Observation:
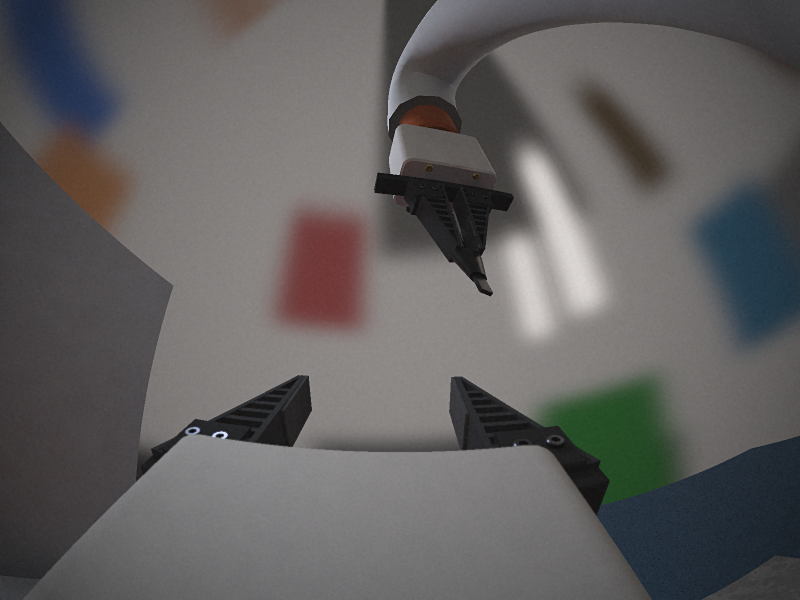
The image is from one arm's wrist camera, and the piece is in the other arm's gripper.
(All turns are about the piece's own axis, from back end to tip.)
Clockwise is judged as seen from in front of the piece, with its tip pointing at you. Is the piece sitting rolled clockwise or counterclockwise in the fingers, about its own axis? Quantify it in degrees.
Clockwise, 17.8°
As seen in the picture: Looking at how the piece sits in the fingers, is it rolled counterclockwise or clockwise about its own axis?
Clockwise
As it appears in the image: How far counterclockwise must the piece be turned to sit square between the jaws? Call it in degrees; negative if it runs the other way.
+17.8
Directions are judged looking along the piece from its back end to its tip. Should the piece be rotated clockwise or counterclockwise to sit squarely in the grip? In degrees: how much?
Clockwise, 17.8°
